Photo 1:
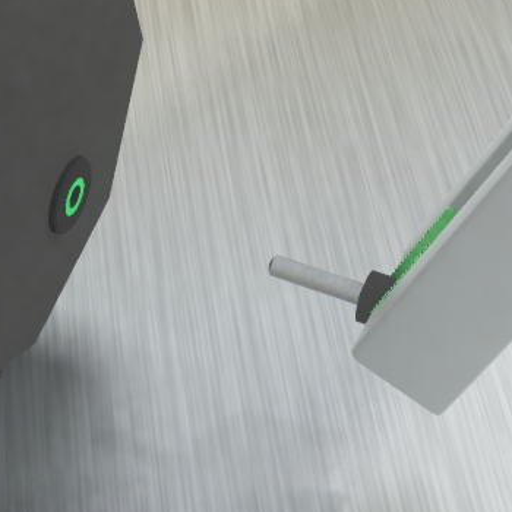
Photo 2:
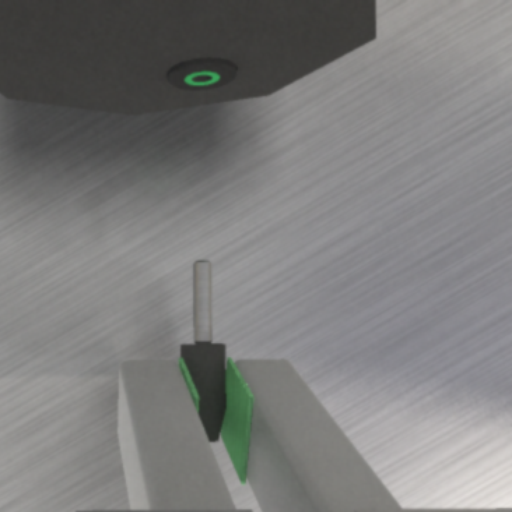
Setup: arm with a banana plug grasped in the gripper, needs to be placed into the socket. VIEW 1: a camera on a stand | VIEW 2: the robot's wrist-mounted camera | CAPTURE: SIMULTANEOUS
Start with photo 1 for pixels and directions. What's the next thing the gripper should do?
It's lined up and straight, so slide it straight in.
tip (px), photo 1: [271, 264]
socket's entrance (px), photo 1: [74, 196]
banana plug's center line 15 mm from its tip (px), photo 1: [349, 290]
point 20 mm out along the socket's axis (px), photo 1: [173, 230]
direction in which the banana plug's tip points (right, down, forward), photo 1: [-0.93, -0.29, 0.22]
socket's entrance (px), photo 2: [202, 78]
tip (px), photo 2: [202, 260]
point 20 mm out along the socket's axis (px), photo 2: [202, 171]
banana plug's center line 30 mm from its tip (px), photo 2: [203, 400]
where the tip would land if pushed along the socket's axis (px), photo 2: [200, 78]
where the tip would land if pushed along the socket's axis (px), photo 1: [73, 197]
